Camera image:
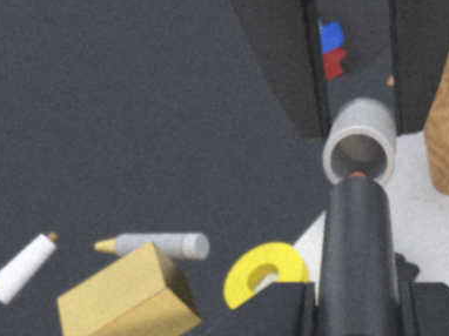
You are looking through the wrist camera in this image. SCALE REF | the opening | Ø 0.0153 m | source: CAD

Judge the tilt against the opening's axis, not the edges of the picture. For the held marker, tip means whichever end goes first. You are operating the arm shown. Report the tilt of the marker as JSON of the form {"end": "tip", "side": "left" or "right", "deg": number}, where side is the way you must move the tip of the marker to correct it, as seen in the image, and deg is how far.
{"end": "tip", "side": "right", "deg": 4}
